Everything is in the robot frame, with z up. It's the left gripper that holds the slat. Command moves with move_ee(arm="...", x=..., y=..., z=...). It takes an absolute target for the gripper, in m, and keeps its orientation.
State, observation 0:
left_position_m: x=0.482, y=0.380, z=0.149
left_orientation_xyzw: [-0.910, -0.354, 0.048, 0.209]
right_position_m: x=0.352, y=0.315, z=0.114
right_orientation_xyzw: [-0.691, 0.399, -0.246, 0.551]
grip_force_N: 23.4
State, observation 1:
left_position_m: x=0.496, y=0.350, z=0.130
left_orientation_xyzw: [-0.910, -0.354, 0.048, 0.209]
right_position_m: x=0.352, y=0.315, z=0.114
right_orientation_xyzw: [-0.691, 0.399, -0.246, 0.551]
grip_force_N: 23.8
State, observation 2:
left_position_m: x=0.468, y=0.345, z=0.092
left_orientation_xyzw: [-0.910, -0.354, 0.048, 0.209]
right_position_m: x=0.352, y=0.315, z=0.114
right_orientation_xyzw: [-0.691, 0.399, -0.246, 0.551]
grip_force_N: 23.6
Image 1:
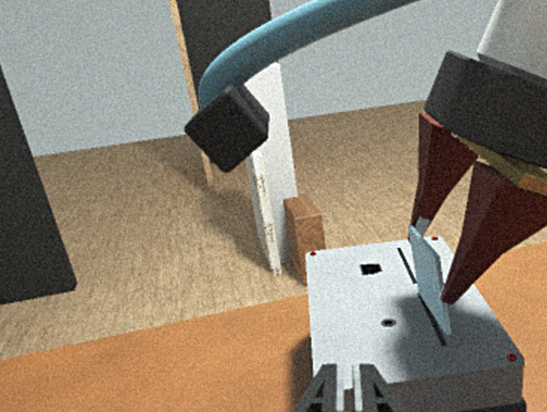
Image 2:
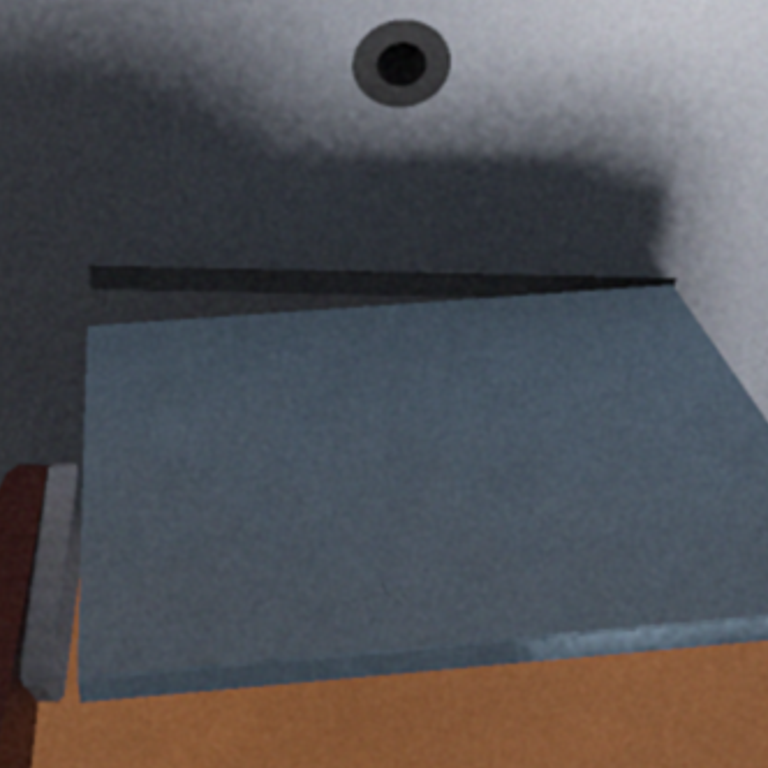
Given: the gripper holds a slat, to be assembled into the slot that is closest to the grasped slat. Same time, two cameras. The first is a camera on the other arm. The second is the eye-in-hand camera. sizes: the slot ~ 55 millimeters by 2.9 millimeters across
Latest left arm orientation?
[-0.910, -0.354, 0.048, 0.209]
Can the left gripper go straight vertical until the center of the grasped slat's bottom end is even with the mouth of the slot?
move_ee(arm="left", x=0.468, y=0.345, z=0.089)
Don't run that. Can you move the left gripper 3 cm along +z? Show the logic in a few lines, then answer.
Now at x=0.468, y=0.345, z=0.092
Move by x=0.000, y=0.000, z=0.030
x: 0.468 + 0.000 = 0.468
y: 0.345 + 0.000 = 0.345
z: 0.092 + 0.030 = 0.122
So: move_ee(arm="left", x=0.468, y=0.345, z=0.122)
